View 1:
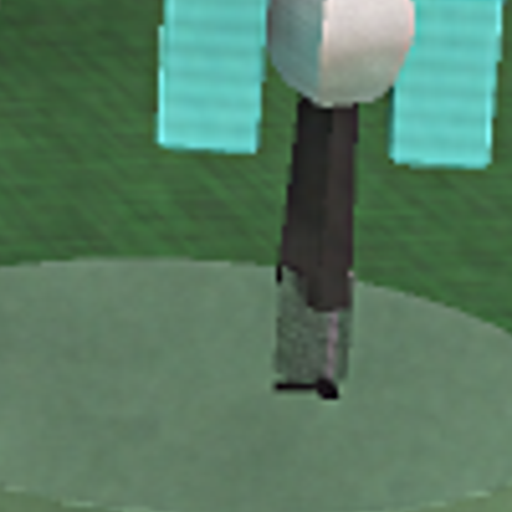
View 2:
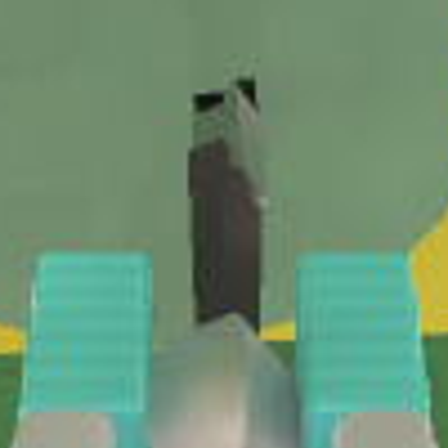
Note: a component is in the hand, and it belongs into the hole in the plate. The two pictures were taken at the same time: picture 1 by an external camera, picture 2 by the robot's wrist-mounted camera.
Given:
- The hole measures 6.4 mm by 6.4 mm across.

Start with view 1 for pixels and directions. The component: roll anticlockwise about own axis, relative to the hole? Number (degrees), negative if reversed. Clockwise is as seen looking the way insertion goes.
24

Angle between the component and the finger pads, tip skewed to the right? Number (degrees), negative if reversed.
0

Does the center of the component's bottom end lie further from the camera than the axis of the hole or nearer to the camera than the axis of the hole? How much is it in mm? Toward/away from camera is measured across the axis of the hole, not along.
0 mm

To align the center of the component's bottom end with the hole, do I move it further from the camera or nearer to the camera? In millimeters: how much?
0 mm

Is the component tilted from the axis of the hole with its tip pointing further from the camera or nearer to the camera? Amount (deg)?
further, 4°

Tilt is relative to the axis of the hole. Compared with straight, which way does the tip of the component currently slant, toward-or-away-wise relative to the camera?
Away from the camera

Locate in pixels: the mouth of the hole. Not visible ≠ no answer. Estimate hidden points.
[305, 387]

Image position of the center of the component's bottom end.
[306, 373]

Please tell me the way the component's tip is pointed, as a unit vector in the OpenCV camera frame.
[-0.08, 0.85, 0.52]

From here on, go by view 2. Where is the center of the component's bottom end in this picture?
[225, 113]

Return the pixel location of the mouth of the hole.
[225, 104]

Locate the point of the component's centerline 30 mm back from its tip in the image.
[227, 351]

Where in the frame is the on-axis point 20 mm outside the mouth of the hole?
[225, 243]

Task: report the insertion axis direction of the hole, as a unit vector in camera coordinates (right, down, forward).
[0.00, -0.72, 0.70]

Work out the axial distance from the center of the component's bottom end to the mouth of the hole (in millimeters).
1 mm

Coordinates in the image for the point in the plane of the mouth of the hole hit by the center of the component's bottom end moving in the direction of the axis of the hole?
[225, 104]

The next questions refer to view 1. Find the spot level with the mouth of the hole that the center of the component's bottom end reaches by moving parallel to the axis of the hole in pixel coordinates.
[305, 387]
